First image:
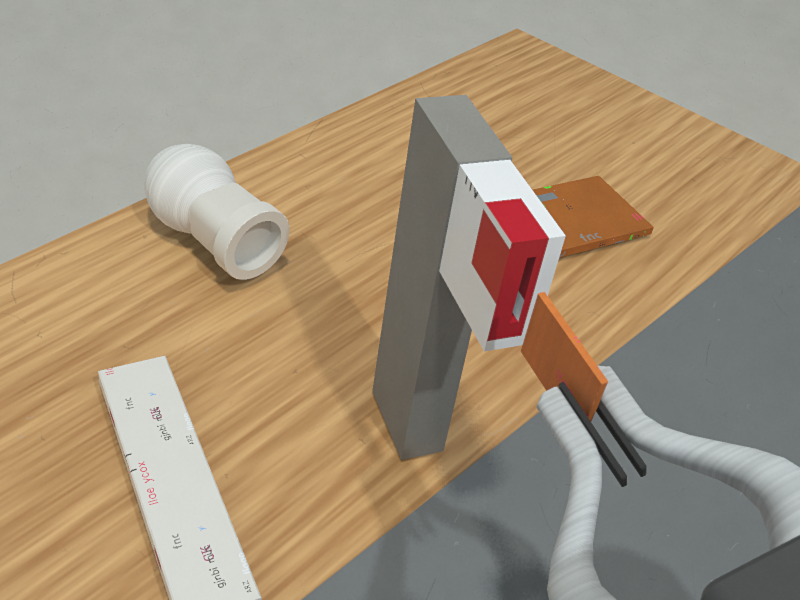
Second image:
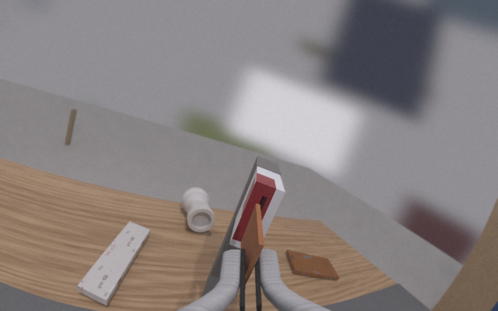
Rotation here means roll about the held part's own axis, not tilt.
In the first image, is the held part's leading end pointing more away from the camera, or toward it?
away

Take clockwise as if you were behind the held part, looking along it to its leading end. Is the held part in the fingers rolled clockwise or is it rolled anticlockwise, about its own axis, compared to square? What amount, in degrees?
19 degrees clockwise
